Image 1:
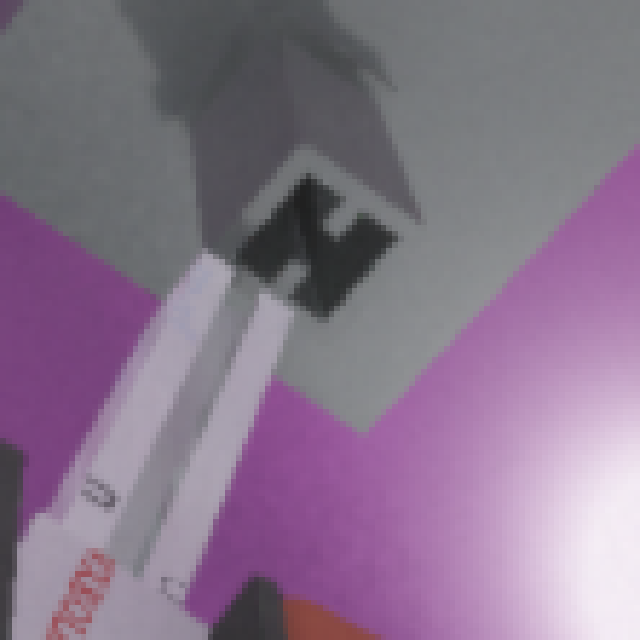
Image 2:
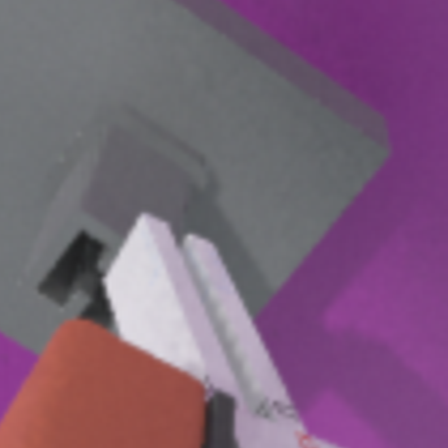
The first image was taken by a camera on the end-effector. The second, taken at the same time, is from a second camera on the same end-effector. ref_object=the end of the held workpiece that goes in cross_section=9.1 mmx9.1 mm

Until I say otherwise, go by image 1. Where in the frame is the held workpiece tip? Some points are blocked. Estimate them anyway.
(221, 317)
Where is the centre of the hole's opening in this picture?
(315, 249)
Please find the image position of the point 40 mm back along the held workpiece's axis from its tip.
(93, 592)
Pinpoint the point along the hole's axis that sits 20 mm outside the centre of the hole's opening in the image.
(343, 364)
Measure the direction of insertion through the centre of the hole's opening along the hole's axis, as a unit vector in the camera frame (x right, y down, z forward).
[0.04, -0.40, 0.91]
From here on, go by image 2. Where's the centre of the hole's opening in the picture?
(94, 283)
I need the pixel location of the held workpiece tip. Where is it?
(158, 260)
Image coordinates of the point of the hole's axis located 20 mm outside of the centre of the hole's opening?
(67, 371)
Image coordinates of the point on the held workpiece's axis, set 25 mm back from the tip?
(202, 371)
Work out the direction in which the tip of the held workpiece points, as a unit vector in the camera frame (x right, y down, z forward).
[-0.22, -0.39, 0.89]
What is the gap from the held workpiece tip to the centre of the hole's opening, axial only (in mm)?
3 mm
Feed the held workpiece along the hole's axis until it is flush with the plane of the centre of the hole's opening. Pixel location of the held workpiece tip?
(160, 247)
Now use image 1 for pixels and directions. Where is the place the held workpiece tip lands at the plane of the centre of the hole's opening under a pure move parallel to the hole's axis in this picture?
(218, 298)
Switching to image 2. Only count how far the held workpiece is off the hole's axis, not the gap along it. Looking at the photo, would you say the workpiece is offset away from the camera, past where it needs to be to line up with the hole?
No
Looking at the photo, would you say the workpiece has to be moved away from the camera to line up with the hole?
Yes
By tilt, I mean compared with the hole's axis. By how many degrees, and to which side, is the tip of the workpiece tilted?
15° to the left
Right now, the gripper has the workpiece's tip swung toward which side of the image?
Left
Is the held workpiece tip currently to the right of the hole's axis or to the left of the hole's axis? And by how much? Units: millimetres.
Right, 6 mm
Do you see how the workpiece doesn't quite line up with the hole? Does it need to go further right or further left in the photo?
It needs to go further left.
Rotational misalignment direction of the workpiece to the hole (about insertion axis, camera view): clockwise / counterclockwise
counterclockwise
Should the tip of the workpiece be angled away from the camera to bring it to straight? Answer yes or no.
no
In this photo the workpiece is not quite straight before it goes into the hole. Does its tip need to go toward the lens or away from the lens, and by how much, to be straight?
Toward the lens, 4°
